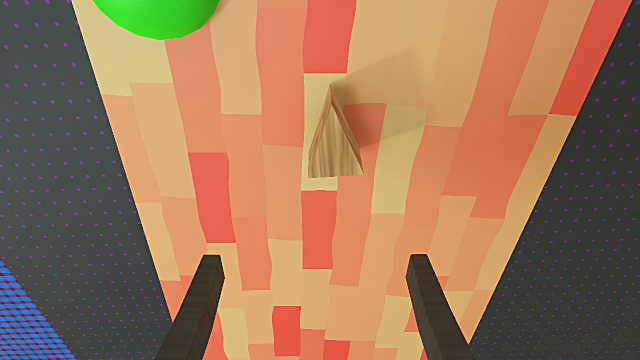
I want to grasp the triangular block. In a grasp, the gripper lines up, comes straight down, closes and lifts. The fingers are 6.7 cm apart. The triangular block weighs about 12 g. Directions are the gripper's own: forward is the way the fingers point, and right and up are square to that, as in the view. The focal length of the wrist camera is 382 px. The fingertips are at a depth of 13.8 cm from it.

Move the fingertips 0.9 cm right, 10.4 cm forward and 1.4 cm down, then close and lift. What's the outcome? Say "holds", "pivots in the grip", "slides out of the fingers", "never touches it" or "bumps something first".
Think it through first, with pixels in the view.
Open fingertips: (275, 151) and (386, 151)
Their height above the table: 0.7 cm
Way in: clear.
The fingers overlap it by 2.1 cm from their tips.
Width at the pads: 3.1 cm
Once gripped, the pads press on it head-on.
Weight: about 12 g
Center of mass: (333, 141), 1.2 cm horizontally from the middle of where it's gripped
The pads can hold that.
Answer: holds

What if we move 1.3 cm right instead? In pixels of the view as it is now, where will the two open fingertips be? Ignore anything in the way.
(257, 266) and (442, 266)

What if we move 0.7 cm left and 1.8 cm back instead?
(189, 309) and (395, 308)
